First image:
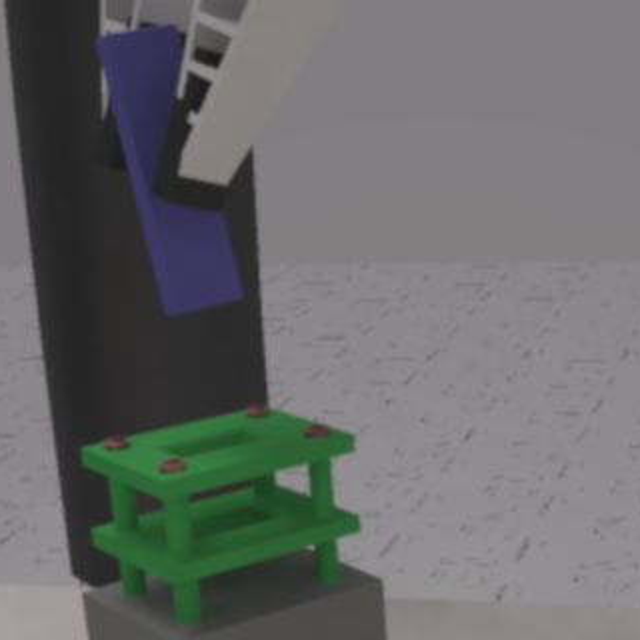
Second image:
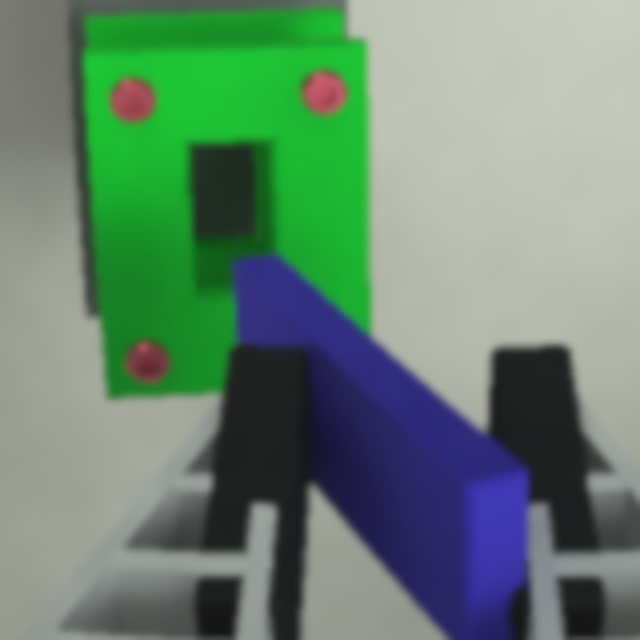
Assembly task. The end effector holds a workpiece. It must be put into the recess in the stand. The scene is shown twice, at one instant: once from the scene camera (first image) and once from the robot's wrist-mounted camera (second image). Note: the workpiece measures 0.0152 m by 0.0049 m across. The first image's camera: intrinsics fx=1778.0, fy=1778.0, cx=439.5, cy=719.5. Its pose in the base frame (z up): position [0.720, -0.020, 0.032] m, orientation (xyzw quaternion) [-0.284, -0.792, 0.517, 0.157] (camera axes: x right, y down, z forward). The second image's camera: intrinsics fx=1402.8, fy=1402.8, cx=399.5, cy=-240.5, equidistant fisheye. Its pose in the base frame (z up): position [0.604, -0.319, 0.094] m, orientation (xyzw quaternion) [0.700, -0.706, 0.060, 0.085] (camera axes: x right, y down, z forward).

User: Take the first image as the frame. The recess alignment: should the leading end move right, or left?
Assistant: left
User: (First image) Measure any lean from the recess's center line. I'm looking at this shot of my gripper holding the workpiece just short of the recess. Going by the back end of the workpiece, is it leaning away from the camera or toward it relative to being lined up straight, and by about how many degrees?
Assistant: Away from the camera, 9°
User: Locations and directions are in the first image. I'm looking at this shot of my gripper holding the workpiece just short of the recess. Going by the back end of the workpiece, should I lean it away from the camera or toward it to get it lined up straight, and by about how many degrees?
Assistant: Toward the camera, 9°
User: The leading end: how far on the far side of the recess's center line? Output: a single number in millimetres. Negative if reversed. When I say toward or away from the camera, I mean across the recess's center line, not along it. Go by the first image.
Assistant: 0
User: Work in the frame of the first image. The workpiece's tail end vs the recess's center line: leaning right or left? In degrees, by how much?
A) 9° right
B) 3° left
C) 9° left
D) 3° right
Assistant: C
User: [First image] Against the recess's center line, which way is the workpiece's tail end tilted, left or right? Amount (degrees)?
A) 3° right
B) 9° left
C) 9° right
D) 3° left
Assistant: B
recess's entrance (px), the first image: (214, 442)
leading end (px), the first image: (205, 307)
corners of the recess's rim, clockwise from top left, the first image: (159, 447), (243, 427), (268, 436), (183, 456)
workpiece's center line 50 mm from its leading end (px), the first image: (139, 45)
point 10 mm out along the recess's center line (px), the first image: (209, 393)
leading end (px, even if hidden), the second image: (257, 324)
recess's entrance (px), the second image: (233, 223)
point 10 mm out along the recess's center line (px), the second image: (241, 254)
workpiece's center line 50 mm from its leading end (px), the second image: (482, 553)
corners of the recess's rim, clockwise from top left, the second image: (189, 146), (271, 143), (275, 296), (196, 301)
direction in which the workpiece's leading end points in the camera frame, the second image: [-0.41, 0.02, 0.91]
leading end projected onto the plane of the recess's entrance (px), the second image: (233, 230)
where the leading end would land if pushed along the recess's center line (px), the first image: (218, 441)
